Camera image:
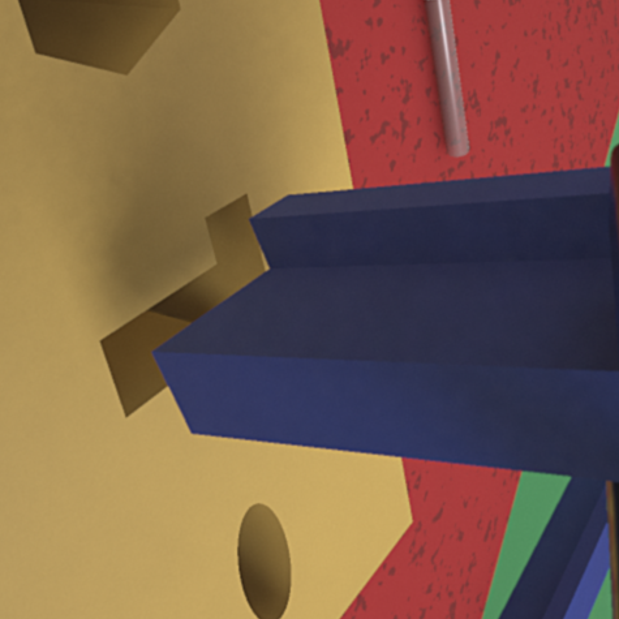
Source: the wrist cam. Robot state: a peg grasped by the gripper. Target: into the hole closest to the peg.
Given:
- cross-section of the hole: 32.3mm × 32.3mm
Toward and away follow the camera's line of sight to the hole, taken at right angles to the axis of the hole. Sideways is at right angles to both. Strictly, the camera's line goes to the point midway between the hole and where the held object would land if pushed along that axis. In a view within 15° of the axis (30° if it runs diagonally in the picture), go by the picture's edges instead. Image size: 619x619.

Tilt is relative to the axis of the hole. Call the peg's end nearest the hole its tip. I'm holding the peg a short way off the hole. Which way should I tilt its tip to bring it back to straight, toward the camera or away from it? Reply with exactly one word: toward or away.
toward
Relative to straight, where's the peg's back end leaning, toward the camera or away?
It's leaning toward the camera.
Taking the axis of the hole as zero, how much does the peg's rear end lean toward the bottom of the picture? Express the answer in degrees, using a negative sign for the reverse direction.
-9
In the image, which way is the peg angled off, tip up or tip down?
Tip down
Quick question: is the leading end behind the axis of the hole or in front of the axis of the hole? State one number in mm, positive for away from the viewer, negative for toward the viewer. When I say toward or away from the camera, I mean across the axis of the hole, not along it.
-4
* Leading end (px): [248, 329]
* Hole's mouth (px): [196, 321]
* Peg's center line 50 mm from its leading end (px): [518, 335]
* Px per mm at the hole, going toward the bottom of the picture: 6.3
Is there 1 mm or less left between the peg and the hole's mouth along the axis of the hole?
No
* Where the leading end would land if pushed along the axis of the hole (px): [181, 312]
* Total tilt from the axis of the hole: 13°
